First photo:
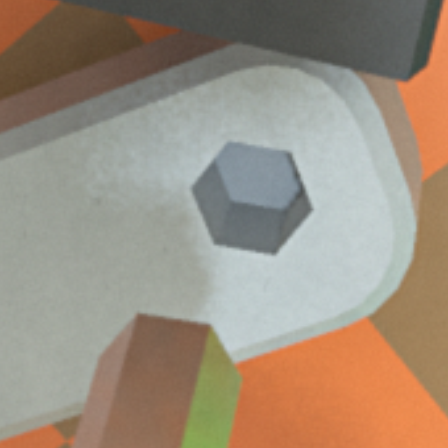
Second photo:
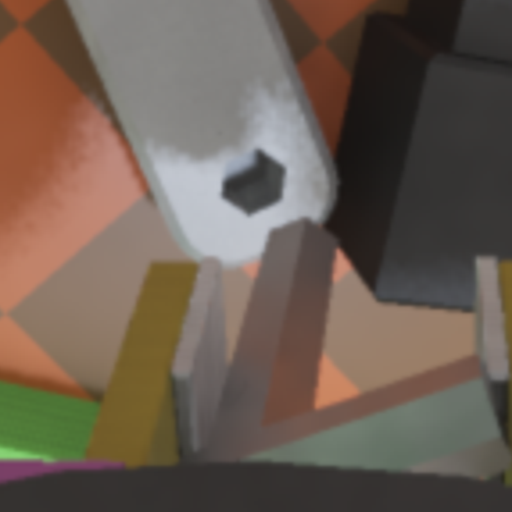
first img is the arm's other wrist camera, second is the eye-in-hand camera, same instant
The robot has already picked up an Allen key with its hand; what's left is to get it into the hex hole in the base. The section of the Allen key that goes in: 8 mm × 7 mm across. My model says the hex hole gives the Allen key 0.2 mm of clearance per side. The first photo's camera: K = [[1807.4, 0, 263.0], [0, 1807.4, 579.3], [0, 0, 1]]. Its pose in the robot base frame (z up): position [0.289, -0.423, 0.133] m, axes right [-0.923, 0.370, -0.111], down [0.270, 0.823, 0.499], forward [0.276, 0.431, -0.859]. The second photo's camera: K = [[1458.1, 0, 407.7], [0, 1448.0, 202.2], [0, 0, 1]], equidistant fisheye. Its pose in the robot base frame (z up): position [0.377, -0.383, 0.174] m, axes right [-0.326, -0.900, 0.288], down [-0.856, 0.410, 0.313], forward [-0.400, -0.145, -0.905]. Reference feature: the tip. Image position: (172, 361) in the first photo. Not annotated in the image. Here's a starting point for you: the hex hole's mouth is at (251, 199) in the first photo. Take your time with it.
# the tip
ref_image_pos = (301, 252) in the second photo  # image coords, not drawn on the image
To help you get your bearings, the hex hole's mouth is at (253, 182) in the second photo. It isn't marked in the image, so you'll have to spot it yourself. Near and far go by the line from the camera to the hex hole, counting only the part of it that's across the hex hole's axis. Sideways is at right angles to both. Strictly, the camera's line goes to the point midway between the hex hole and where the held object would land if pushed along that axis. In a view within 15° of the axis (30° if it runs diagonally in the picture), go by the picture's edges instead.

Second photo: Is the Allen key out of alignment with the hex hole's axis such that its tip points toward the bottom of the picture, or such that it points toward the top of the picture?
down

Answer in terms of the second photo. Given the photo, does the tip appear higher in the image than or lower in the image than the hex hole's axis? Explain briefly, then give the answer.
Tip at (301, 252), hex hole at (253, 182)
Gap along the axis ≈ 27.2 mm
Pushed straight in, it lands at (250, 172)
Its miss has a component of 10.2 px toward the top of the picture
Scale that way ≈ 8.06 px/mm
Offset = 10.2 / 8.06 = 1.3 mm
=> higher

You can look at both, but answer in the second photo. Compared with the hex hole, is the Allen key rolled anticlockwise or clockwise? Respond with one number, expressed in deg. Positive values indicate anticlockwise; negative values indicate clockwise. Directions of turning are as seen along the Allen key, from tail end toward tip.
1

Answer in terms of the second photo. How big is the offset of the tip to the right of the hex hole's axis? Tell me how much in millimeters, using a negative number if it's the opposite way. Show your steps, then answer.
Tip at (301, 252), hex hole at (253, 182)
Gap along the axis ≈ 27.2 mm
Pushed straight in, it lands at (250, 172)
Its miss has a component of 3.2 px to the left
Scale that way ≈ 8.39 px/mm
Offset = 3.2 / 8.39 = 0.4 mm
=> -0.4
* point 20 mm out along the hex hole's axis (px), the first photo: (212, 307)
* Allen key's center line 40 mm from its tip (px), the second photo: (264, 425)
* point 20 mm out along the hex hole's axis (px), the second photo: (290, 239)
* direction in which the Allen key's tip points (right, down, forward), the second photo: [0.00, -0.29, 0.96]
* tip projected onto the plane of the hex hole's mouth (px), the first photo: (233, 204)

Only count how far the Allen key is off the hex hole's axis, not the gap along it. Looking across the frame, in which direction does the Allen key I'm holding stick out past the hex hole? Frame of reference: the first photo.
To the left.

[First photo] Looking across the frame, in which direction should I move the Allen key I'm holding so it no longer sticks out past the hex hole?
To the right.
